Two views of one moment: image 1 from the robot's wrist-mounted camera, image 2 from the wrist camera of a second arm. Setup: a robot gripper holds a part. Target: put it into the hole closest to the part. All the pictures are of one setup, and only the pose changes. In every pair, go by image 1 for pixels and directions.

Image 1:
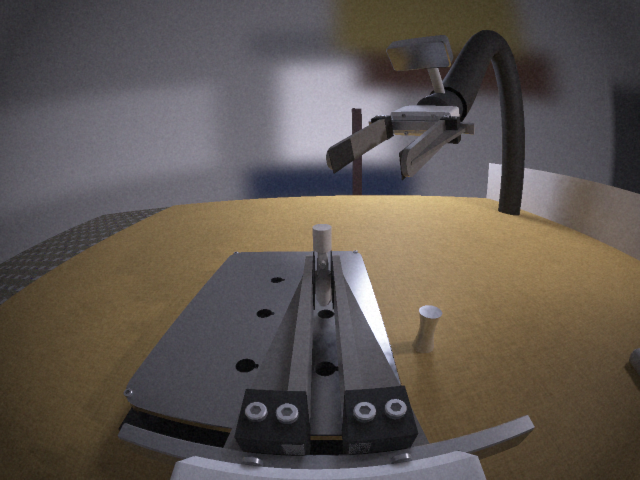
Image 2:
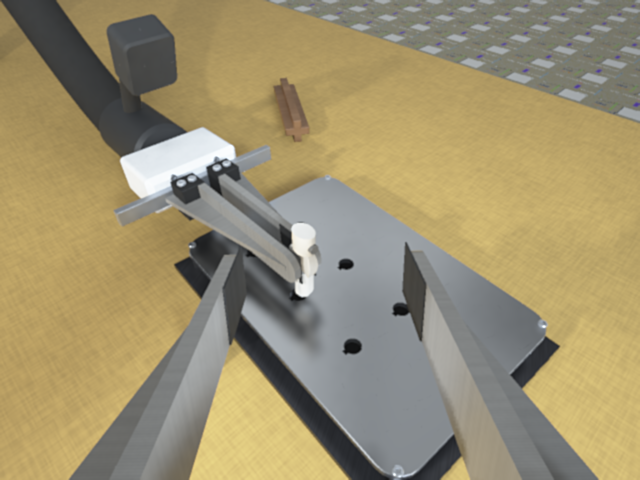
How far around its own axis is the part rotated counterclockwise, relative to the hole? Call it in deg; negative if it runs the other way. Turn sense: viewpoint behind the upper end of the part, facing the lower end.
1
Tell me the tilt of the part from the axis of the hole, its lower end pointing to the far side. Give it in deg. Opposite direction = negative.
0
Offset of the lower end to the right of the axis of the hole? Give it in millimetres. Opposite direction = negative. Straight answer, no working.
-1.4
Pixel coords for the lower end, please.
(323, 304)

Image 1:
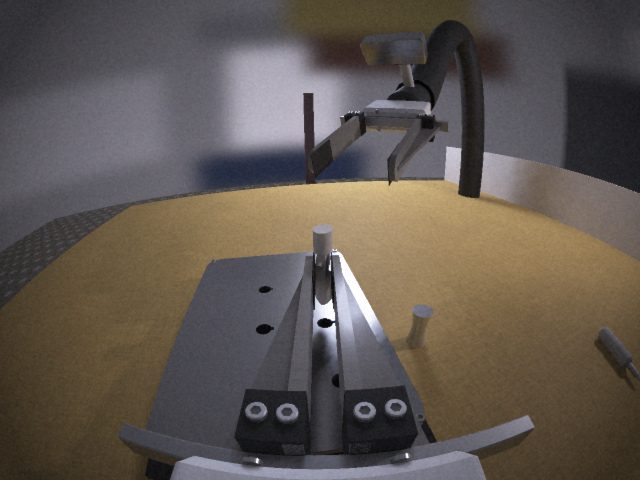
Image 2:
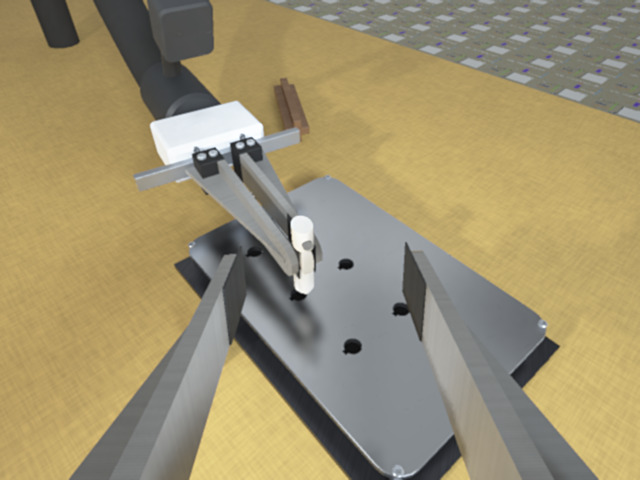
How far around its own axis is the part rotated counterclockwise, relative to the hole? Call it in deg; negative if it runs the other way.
-20
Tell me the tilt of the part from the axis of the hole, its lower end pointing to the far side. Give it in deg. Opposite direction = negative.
2
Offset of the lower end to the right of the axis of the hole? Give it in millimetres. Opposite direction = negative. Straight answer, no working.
-1.1
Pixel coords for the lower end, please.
(323, 303)

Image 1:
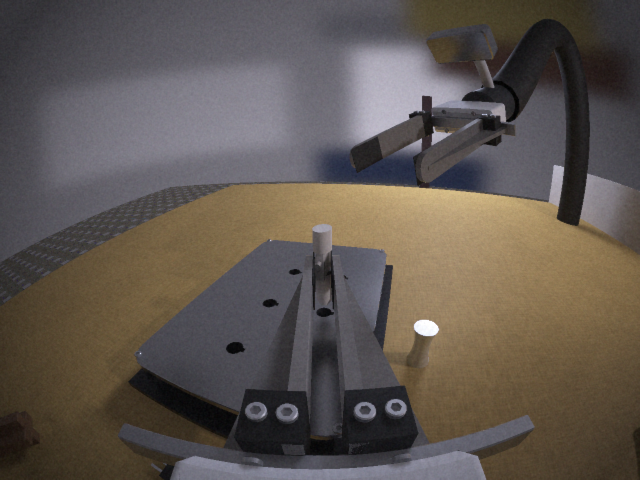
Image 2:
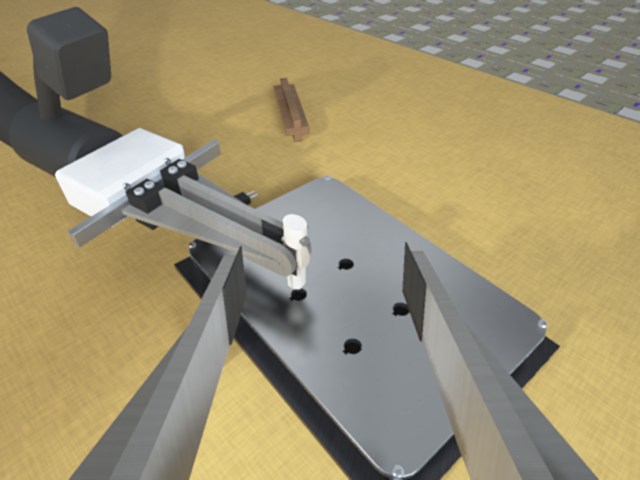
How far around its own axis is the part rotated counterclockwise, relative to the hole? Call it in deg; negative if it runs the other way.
0
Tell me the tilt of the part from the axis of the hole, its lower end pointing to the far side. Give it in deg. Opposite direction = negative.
0
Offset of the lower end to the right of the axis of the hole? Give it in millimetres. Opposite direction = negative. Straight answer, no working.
-0.1
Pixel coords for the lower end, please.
(323, 303)

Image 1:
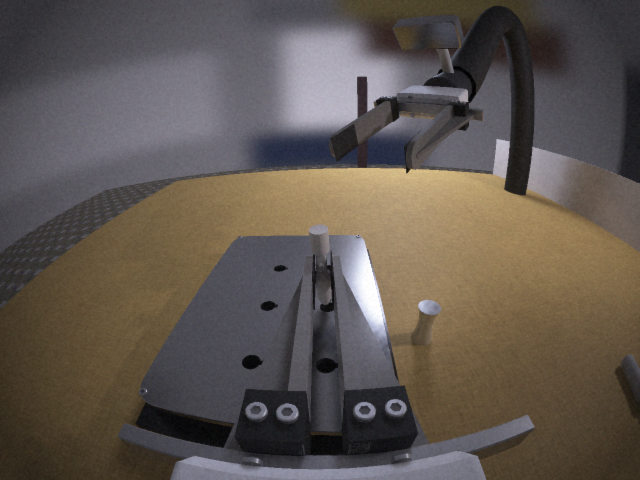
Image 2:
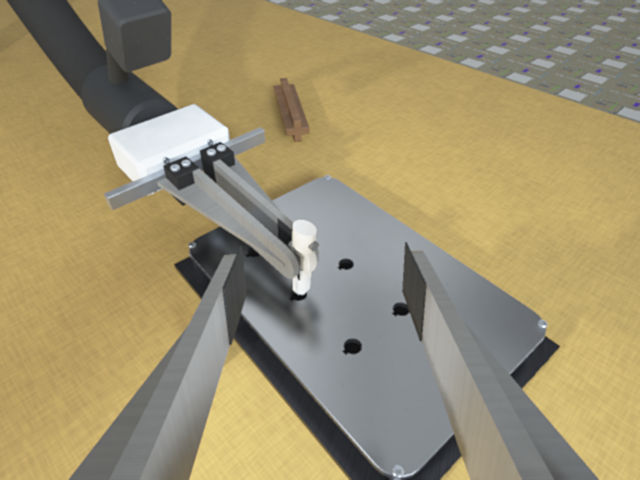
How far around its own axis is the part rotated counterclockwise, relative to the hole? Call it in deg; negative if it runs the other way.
2
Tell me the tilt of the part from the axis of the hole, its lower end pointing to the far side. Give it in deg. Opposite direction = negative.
-1
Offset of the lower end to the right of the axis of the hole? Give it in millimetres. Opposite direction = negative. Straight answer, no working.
-1.5
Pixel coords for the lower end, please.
(325, 302)

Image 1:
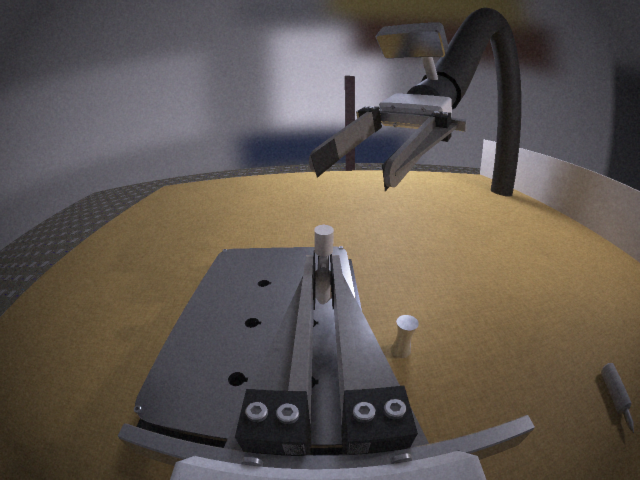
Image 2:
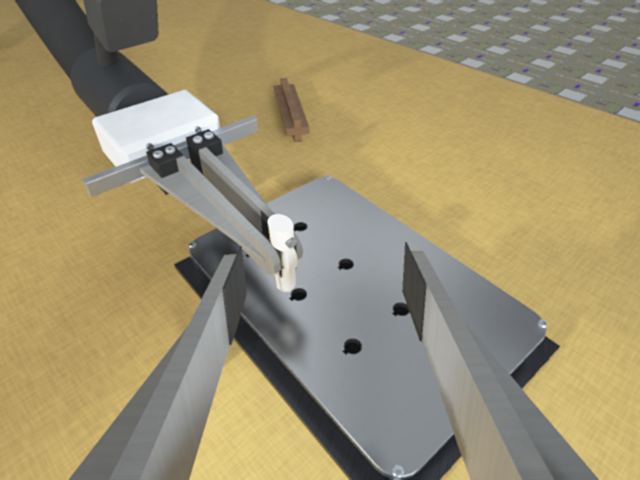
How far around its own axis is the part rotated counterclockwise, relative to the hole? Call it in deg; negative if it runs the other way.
-1
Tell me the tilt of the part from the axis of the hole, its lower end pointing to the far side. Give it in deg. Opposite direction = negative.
0
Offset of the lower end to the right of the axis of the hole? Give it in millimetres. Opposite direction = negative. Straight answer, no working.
9.7
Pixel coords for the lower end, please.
(322, 302)
